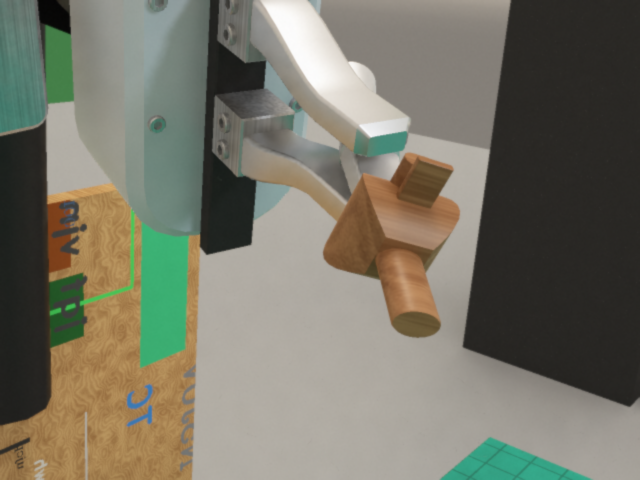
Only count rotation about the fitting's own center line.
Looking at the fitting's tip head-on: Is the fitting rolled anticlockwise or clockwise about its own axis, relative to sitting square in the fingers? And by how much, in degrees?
16° clockwise
